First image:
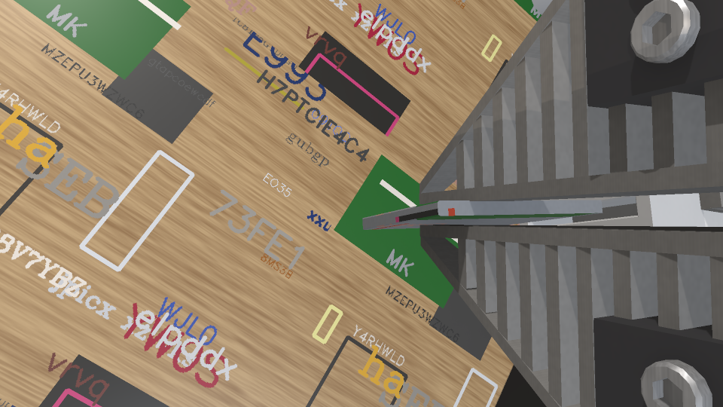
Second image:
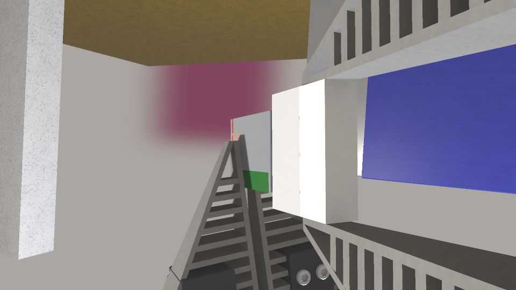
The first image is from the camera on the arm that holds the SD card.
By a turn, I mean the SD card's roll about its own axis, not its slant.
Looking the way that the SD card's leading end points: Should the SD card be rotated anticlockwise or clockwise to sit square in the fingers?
Clockwise
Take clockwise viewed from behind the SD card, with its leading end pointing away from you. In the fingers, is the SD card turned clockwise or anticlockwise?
Anticlockwise
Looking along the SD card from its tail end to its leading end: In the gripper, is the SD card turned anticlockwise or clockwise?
Anticlockwise
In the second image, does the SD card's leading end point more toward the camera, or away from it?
Toward
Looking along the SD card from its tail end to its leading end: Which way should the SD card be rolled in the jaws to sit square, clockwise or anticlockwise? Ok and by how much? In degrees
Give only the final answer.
5° clockwise
